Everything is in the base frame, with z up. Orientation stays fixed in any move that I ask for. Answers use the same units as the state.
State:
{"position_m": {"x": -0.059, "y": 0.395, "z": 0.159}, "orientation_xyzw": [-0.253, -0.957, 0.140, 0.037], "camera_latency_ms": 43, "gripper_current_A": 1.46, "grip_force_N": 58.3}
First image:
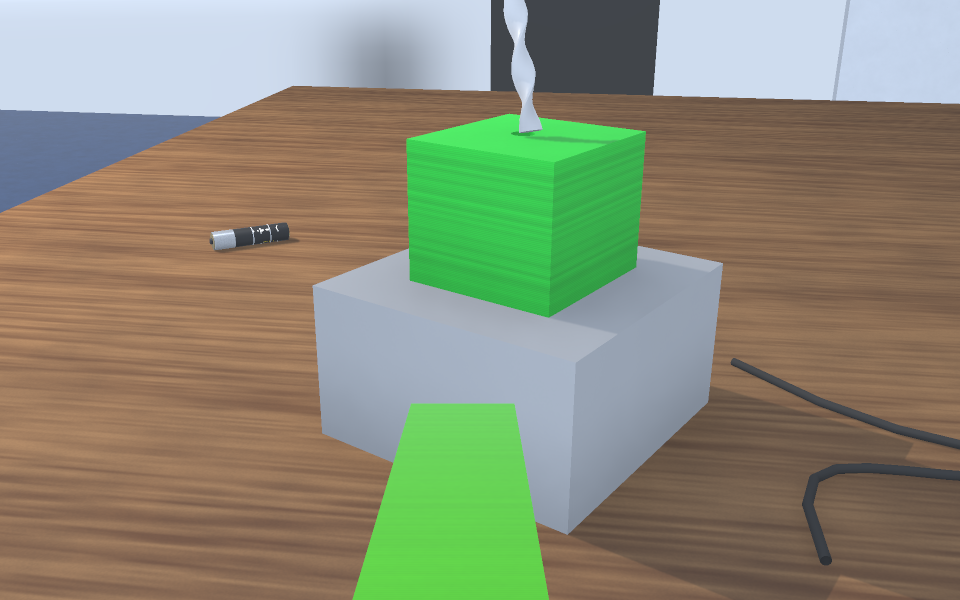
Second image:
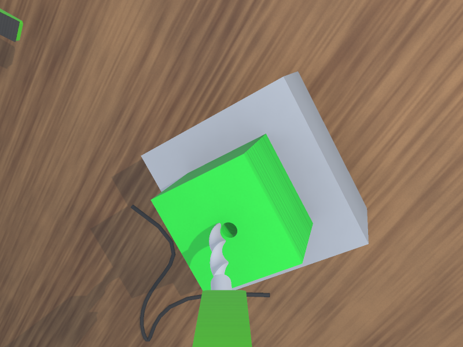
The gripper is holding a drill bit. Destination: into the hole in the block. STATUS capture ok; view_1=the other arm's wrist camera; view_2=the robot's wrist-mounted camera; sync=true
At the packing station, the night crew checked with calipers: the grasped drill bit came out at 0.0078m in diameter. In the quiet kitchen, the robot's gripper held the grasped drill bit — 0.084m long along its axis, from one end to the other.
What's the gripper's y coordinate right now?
0.395
